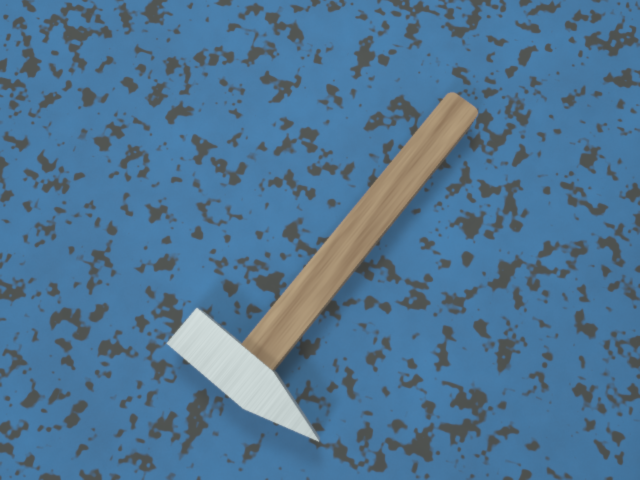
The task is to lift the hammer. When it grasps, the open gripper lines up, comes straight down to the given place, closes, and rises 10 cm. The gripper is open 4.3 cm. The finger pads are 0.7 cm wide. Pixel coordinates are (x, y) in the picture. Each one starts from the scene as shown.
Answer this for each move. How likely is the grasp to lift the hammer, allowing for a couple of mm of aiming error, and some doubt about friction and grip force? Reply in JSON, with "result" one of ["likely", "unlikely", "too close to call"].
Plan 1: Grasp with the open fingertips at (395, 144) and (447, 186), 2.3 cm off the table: {"result": "unlikely"}
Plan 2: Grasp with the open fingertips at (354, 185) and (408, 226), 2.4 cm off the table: {"result": "unlikely"}
